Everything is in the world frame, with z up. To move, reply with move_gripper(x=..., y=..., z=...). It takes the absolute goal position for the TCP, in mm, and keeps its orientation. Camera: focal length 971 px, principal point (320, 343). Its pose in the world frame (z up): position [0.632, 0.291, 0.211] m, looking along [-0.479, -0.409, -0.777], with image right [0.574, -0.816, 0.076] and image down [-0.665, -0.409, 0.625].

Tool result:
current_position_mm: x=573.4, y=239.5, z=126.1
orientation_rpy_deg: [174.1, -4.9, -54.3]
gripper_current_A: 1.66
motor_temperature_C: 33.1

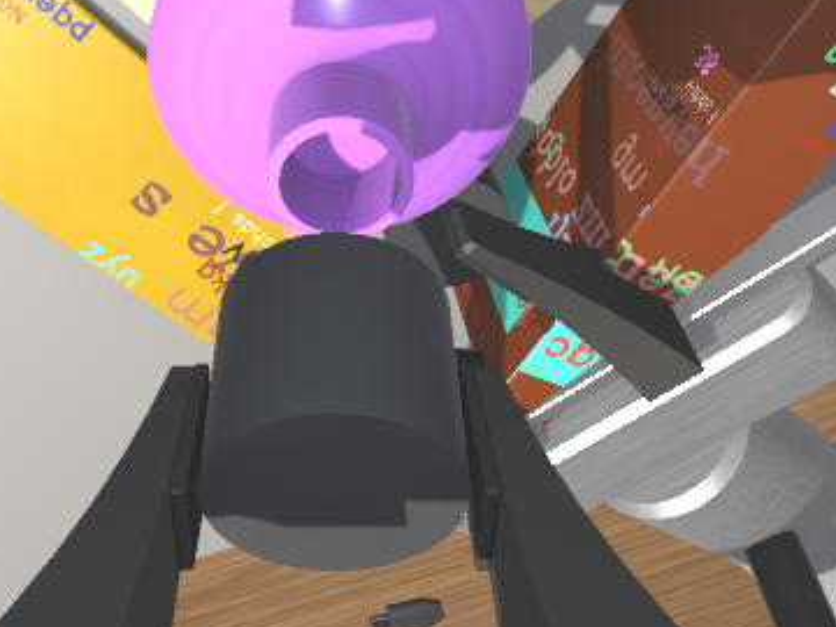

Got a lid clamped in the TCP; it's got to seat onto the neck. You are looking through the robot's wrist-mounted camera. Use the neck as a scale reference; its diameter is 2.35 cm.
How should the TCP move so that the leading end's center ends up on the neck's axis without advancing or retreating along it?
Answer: move_gripper(x=569.6, y=235.6, z=125.7)
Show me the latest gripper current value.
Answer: 1.66 A
